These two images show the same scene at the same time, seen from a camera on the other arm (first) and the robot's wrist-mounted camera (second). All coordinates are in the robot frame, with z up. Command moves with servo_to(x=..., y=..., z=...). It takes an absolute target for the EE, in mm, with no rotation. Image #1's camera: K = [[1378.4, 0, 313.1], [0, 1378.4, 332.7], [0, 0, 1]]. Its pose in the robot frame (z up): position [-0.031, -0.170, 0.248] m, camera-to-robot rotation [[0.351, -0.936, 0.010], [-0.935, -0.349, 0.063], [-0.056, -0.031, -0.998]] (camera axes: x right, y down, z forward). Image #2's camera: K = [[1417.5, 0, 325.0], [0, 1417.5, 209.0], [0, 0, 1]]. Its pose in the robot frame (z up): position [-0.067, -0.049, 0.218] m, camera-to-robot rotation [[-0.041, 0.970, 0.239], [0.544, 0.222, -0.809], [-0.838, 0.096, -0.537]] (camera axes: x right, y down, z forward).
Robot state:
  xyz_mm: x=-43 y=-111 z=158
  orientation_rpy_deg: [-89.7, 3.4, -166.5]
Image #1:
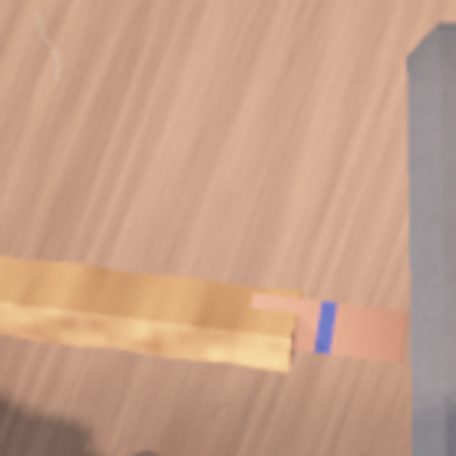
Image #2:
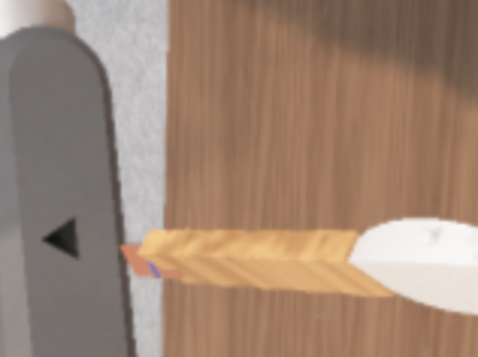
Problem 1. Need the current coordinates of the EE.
x=-43 y=-111 z=158
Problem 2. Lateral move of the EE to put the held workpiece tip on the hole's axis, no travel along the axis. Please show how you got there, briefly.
Now at x=-43 y=-111 z=158
Move by x=-2 y=-1 z=7
x: -43 - 2 = -45
y: -111 - 1 = -112
z: 158 + 7 = 165
=> servo_to(x=-45, y=-112, z=165)
